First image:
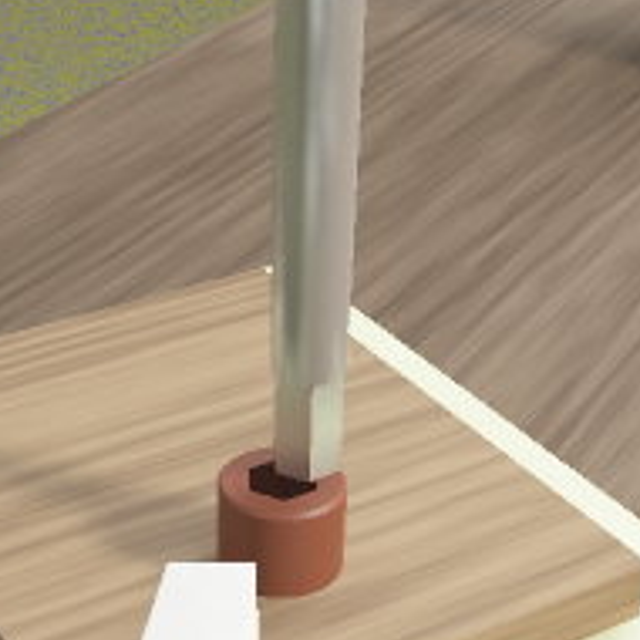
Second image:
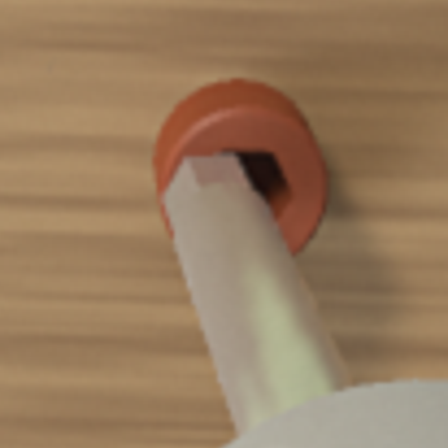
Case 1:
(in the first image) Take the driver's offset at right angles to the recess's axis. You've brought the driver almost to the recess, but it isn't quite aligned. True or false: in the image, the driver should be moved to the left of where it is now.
True

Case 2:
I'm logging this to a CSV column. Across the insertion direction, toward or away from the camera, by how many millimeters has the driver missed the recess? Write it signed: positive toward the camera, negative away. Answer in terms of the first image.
-1

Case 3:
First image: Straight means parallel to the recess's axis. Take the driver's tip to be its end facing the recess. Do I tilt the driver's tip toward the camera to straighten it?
Yes.
